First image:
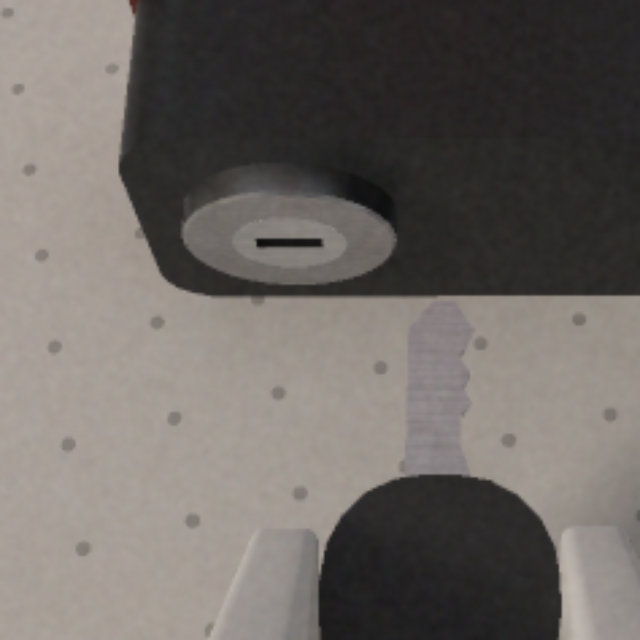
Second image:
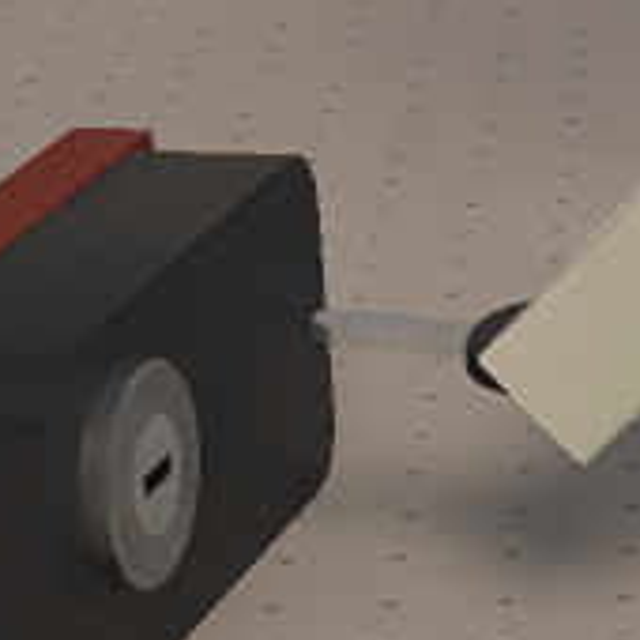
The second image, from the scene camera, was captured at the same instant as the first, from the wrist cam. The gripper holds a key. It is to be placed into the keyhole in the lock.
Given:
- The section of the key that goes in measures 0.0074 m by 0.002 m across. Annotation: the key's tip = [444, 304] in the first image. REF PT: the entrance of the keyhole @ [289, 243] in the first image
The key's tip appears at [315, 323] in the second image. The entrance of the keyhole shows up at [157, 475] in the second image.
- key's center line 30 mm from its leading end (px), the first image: [439, 595]
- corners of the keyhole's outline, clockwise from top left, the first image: [255, 238], [322, 238], [323, 247], [257, 247]
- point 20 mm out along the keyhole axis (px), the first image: [281, 407]
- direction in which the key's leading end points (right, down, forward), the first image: [0.01, -0.90, 0.43]
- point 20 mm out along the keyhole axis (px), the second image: [330, 486]
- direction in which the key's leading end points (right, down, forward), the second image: [-0.92, -0.15, 0.35]
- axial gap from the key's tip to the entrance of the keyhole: 12.7 mm
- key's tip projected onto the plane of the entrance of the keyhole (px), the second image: [208, 318]
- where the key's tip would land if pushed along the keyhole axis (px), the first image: [443, 197]
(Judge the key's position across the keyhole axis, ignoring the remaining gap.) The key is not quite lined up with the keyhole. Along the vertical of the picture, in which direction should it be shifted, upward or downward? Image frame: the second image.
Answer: Downward
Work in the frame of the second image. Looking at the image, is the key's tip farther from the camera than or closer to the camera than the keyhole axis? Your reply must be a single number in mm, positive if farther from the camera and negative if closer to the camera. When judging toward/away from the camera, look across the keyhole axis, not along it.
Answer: 12.5
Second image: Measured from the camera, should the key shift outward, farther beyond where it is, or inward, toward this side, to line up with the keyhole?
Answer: Inward
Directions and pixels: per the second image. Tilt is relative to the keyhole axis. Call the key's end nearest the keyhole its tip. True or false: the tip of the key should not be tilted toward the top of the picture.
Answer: True
